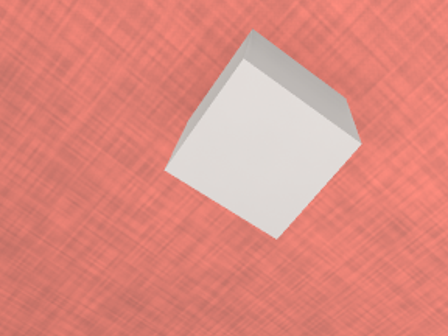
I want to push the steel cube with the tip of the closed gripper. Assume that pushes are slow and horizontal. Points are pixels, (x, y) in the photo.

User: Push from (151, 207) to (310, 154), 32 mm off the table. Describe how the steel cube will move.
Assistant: It slides, and turns counterclockwise by about 40° (seen from above).
